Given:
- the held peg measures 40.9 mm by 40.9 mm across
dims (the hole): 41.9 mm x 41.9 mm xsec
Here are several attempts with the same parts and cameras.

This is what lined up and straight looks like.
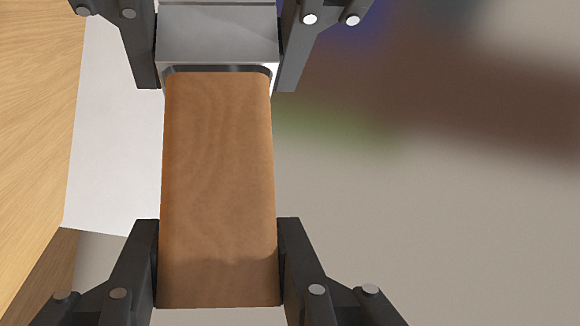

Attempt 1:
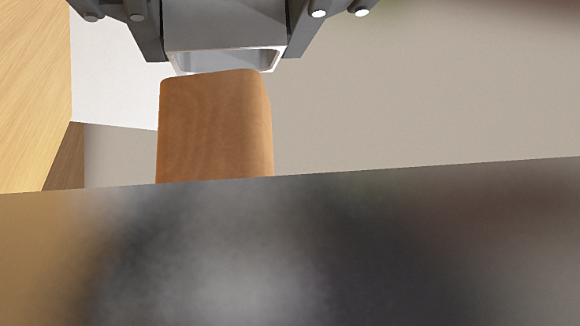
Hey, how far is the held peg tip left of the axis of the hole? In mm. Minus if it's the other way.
4

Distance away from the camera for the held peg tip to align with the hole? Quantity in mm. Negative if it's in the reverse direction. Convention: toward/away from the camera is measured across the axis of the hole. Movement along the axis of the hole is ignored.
3

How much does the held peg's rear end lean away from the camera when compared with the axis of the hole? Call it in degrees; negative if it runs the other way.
-17
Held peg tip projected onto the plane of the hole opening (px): x=216, y=61

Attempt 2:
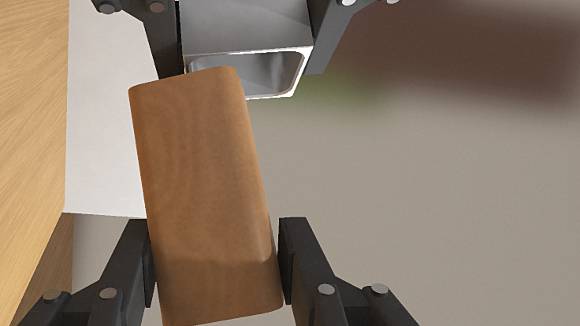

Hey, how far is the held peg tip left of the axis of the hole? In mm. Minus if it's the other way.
22

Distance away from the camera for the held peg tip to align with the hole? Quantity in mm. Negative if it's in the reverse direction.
0

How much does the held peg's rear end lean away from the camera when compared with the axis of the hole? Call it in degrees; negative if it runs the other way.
5
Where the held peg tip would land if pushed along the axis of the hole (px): x=189, y=83

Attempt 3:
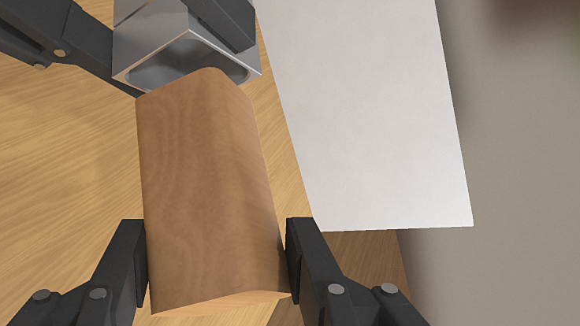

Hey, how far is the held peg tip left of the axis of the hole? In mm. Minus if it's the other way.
-3

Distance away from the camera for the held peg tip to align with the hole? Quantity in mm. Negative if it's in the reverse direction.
-2

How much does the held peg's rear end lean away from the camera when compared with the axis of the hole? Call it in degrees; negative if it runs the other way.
-3
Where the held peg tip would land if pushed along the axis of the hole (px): x=194, y=78

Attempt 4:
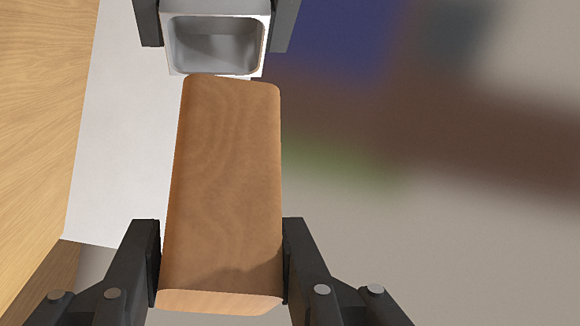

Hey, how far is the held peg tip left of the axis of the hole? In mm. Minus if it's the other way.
-5

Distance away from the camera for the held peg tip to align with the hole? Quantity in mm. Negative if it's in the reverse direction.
-4

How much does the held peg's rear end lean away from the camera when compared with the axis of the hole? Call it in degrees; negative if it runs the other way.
-5
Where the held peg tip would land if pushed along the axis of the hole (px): x=227, y=53

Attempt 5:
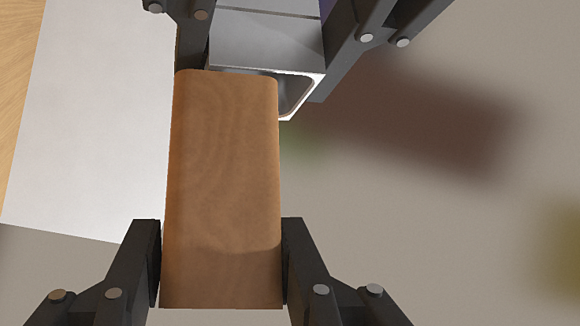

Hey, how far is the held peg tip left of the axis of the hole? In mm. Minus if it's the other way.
14

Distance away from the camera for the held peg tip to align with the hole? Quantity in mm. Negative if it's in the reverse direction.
5

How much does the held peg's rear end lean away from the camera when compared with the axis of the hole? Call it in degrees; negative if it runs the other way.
1
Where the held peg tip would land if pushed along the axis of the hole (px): x=221, y=91

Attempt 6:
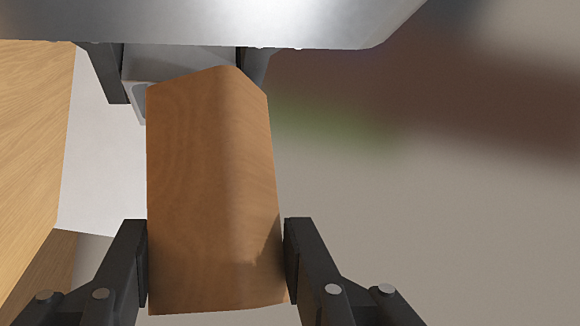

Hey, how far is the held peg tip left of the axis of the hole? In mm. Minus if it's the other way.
-11

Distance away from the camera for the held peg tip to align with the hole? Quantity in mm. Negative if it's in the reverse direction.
19

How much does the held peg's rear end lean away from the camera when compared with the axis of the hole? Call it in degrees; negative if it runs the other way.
2
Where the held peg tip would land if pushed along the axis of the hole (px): x=208, y=87

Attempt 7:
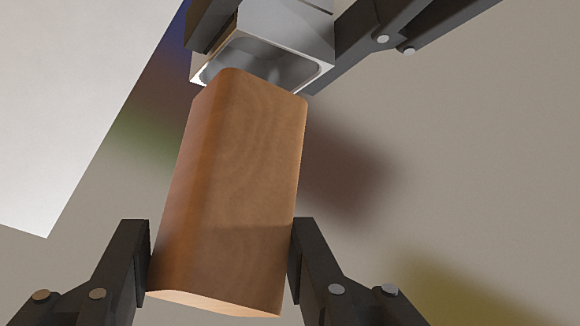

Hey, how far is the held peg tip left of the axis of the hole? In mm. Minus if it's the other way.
4

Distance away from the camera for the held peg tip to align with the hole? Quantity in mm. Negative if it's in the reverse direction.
-3

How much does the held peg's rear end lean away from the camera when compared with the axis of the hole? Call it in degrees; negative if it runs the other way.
-3
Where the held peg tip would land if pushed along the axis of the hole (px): x=249, y=77
